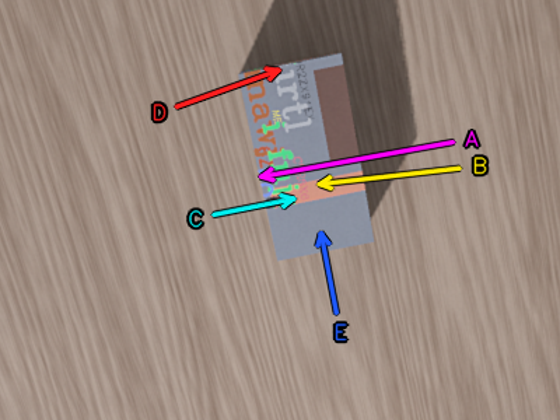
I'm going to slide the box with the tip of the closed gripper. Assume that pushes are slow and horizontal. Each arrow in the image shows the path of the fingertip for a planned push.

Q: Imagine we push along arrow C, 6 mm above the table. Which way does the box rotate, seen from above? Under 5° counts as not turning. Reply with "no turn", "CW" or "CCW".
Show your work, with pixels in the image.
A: The push goes from (213, 214) to (293, 198).
In the image, it goes mostly right.
The center of mass is at (306, 156).
The push's line passes below the center of mass.
Pushing right, below the center of mass, turns it counterclockwise.
Answer: CCW
